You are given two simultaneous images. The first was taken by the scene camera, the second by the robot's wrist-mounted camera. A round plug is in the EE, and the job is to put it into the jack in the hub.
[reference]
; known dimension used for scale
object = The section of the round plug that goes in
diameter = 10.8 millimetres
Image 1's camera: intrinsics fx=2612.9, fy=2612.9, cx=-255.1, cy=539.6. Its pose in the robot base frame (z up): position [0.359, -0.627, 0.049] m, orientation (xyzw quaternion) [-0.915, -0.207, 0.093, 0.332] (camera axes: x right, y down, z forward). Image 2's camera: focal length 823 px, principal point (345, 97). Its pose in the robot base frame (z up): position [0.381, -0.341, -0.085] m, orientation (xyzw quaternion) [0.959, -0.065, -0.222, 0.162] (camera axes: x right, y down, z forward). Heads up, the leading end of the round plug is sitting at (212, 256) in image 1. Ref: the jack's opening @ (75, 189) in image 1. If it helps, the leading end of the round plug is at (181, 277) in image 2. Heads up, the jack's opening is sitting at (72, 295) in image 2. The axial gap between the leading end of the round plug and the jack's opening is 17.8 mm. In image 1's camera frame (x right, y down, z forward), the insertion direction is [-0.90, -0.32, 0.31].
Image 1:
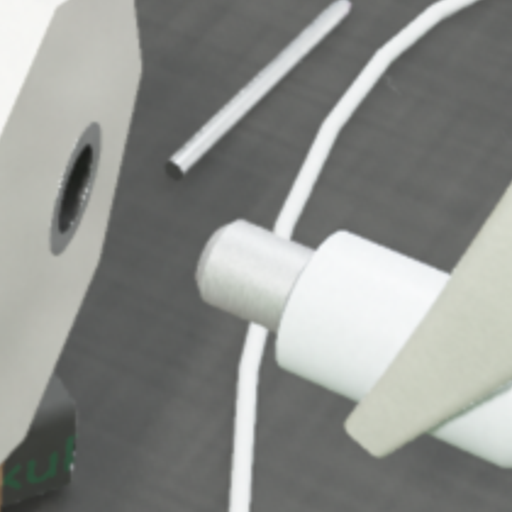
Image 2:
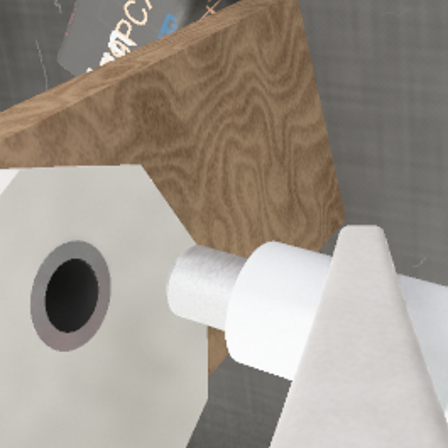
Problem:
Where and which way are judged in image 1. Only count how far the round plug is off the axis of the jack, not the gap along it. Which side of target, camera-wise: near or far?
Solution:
Far.
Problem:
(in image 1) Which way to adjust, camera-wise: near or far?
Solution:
Near.
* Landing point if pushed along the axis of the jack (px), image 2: (93, 272)
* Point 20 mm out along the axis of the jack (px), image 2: (174, 302)
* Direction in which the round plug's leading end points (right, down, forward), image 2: [-0.90, -0.15, 0.42]
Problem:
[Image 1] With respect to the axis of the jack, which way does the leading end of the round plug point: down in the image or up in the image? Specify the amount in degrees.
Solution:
6° up
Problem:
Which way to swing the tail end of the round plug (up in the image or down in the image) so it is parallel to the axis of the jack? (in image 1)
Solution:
Up
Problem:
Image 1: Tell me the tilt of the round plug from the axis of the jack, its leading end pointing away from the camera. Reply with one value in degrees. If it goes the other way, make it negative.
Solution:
10
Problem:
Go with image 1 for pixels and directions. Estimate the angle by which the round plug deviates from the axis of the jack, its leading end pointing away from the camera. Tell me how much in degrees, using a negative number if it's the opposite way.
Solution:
10
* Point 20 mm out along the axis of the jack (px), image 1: (232, 235)
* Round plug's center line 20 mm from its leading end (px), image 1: (359, 320)
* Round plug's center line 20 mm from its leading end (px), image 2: (296, 312)
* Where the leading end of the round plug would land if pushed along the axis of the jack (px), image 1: (75, 215)
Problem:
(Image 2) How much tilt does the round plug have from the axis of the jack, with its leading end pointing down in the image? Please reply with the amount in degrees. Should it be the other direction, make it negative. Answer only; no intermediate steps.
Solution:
-11
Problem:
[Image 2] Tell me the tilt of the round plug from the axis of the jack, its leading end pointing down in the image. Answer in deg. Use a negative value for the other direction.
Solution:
-11
